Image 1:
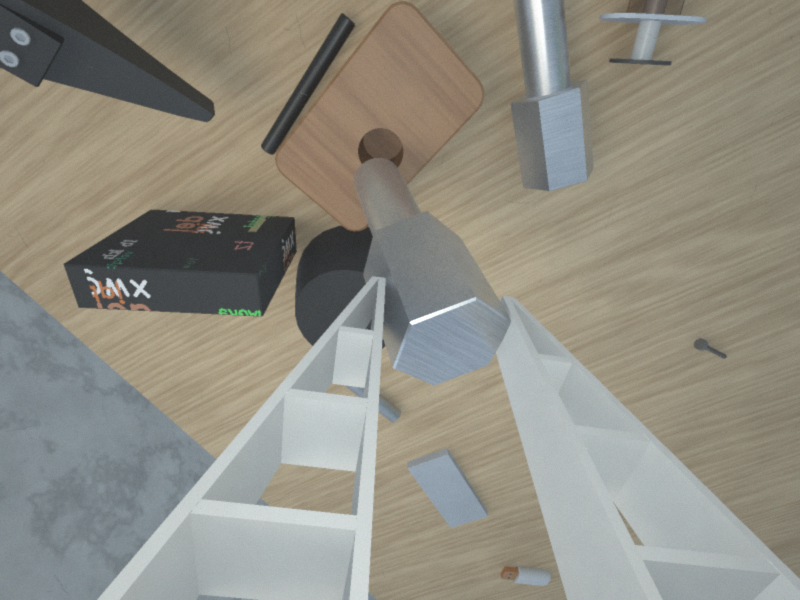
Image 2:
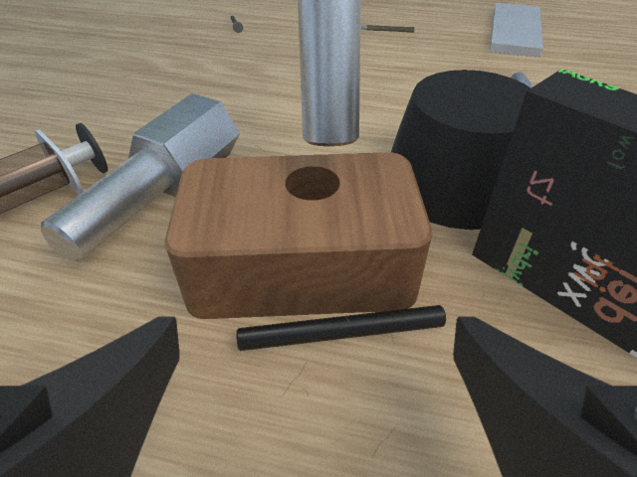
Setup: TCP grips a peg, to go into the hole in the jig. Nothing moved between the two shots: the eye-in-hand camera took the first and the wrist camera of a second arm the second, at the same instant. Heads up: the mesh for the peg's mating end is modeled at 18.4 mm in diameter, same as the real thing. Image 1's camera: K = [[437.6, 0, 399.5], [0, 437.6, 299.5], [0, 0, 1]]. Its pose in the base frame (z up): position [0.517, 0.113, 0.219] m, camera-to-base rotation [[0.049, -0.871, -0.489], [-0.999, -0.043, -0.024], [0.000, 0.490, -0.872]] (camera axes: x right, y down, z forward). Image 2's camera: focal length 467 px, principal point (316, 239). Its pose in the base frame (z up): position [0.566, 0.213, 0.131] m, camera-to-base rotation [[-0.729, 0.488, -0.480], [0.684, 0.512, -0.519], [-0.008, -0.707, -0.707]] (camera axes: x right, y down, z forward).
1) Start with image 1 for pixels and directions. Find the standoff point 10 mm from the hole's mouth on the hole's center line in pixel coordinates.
(379, 157)

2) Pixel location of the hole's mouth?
(380, 152)

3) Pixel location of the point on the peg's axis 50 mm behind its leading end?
(411, 254)

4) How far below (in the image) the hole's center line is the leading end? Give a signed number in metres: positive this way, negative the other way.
0.007

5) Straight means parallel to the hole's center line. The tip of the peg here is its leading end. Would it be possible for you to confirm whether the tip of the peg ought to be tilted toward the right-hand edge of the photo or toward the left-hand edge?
It ought to be tilted toward the right-hand edge.

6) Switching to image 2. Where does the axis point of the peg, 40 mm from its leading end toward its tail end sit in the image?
(329, 3)

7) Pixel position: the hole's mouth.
(312, 182)

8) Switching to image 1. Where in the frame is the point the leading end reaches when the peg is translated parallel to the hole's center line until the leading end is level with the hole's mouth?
(377, 170)

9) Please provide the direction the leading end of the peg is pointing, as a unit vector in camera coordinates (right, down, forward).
[-0.26, -0.67, 0.70]

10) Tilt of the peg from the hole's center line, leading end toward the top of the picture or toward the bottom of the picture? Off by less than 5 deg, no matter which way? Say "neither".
Up

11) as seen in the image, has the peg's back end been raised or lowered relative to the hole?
it's been lowered.

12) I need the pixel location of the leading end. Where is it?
(376, 178)

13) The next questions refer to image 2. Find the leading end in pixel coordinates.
(330, 140)

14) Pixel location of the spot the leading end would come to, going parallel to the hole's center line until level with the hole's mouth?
(330, 174)

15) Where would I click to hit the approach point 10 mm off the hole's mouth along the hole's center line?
(312, 158)
